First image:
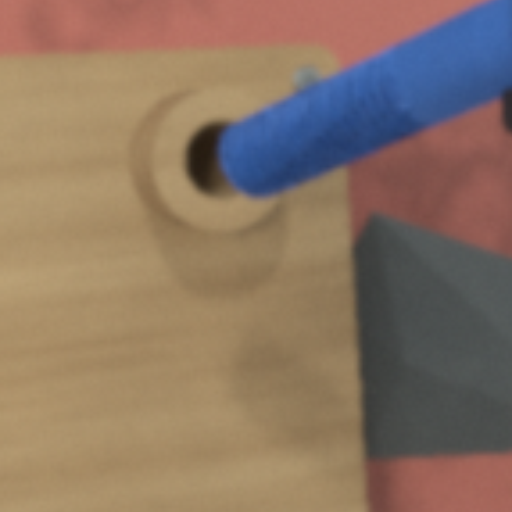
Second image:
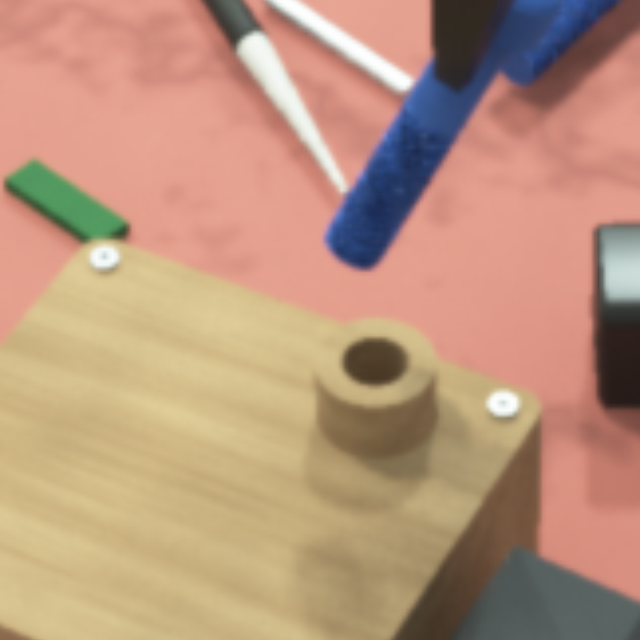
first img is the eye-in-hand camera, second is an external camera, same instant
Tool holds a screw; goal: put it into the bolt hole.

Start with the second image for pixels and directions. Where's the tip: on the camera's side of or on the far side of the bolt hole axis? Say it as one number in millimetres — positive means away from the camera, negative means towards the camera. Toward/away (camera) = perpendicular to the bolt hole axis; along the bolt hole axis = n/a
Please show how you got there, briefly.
The second image: tip at (351, 249), bolt hole at (375, 361)
The first image: tip at (251, 160), bolt hole at (222, 159)
Let g be the gap along the axis, d the offset away from the second image's camera, and s the offset to the right in the second image
s ≈ -3.1 mm
In the second image it looks 17.0 mm out along the axis: 0.71 g + 0.71 d = 17.0
In the first image it looks 3.4 mm out along the axis: 0.32 g - 0.55 d + 0.77 s = 3.4
Solving: g = 21.8 mm, d = 2.2 mm
=> +2.2
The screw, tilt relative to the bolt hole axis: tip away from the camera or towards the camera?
towards
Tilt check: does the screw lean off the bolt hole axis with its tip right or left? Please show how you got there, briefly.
Tip at (351, 249)
30 mm back along its center line: (438, 107)
If it were straight, that would be at (346, 101)
The difference has a component of 91.8 px right
At about 6.7 px/mm, that's 91.8 / 6.7 = 13.7 mm
Its back end leans asin(13.7 / 30) = 27° that way, so its tip points left
=> left
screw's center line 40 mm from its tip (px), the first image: (502, 45)
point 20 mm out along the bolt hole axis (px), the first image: (276, 162)
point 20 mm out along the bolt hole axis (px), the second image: (372, 268)
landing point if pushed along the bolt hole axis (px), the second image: (354, 351)
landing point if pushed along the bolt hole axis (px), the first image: (194, 158)
